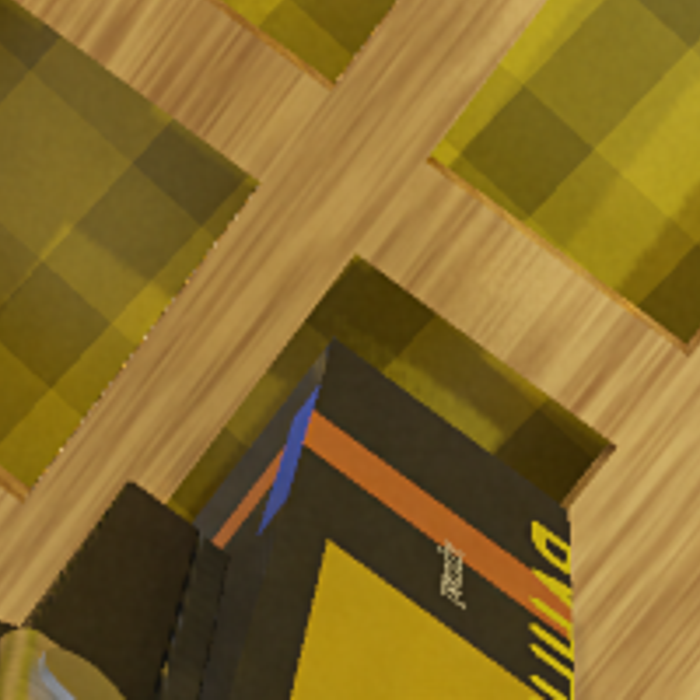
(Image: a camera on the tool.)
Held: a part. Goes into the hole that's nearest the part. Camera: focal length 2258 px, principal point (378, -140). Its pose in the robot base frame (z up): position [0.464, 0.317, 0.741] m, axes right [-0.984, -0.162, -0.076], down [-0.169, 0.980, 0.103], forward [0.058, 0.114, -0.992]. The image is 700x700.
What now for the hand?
It's lined up and straight, so guide it straight in.
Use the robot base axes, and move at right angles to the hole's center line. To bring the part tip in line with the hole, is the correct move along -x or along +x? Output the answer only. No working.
-x
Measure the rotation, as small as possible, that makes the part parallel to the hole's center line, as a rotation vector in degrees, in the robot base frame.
[0, 0, 0]
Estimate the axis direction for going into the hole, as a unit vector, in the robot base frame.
[0.00, 0.00, -1.00]
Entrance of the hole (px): (363, 509)
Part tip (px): (336, 571)
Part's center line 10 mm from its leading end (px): (323, 630)
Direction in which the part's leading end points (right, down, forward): [0.07, -0.11, 0.99]
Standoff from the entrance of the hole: 10 mm
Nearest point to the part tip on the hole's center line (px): (352, 559)
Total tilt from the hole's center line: 0.3 degrees
